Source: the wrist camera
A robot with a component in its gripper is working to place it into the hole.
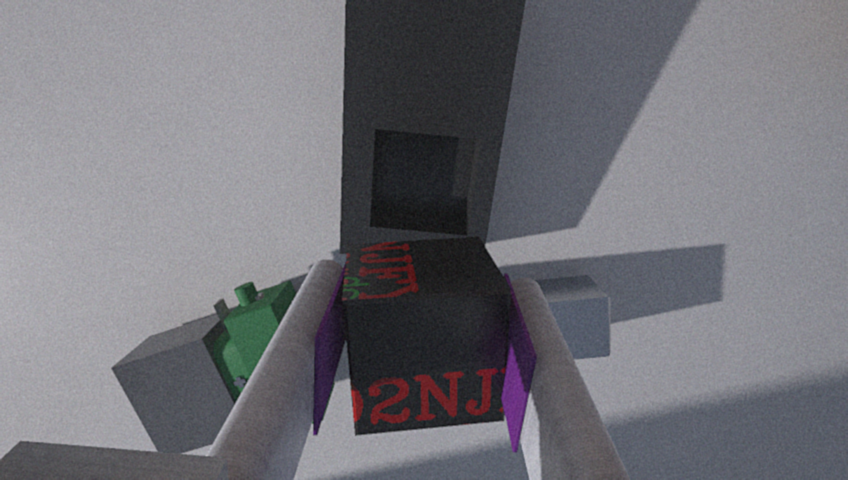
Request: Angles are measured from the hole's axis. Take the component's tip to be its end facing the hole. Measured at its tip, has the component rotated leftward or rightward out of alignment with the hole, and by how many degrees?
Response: Leftward, 7.2°

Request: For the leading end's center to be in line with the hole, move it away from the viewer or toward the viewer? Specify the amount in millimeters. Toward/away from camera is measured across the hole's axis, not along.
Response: Toward, 7 mm

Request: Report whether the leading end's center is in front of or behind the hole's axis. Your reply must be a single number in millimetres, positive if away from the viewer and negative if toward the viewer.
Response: 7

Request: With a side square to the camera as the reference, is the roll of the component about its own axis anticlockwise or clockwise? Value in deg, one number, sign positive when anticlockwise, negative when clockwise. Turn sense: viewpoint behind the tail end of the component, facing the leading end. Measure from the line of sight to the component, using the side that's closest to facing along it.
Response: -8.6

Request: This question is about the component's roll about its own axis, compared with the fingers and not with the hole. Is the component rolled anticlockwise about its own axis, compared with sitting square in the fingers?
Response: Yes

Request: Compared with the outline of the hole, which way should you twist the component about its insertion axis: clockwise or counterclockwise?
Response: Twist it clockwise.

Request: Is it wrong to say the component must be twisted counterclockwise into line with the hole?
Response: Yes

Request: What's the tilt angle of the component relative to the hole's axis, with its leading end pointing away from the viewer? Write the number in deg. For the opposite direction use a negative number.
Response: 4.4
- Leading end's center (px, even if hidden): [415, 297]
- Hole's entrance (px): [423, 184]
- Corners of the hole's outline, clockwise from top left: [374, 128], [481, 139], [467, 235], [369, 226]
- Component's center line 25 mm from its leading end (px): [429, 366]
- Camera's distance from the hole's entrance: 15.6 cm
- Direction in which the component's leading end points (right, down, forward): [-0.11, -0.36, 0.93]
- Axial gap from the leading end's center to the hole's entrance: 57 mm
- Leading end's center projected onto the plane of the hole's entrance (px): [421, 204]
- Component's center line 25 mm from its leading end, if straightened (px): [410, 375]
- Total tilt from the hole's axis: 8.4°
